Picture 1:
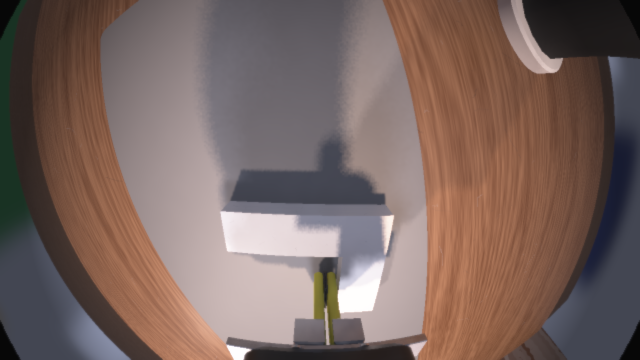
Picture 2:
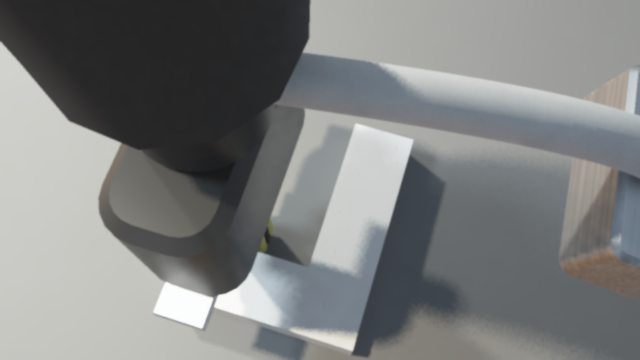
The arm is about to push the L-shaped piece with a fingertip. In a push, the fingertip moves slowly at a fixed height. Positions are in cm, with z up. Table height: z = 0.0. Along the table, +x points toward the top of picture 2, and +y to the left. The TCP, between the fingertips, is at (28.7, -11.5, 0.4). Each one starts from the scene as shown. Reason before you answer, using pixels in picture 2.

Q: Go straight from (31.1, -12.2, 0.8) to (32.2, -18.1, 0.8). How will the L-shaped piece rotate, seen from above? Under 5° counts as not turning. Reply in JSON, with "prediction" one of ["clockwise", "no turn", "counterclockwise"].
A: Center of mass: (314, 251)
Path: (265, 185) to (383, 165)
Looking along the push, its line passes 3.8 cm left of the center of mass.
Pushing on the left turns it clockwise.
Answer: {"prediction": "clockwise"}

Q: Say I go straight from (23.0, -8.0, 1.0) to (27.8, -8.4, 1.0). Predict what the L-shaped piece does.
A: Center of mass: (314, 251)
Path: (165, 355) to (182, 249)
Looking along the push, its line passes 6.2 cm left of the center of mass.
Pushing on the left turns it clockwise.
Answer: It slides, and turns clockwise by about 20° (seen from above).
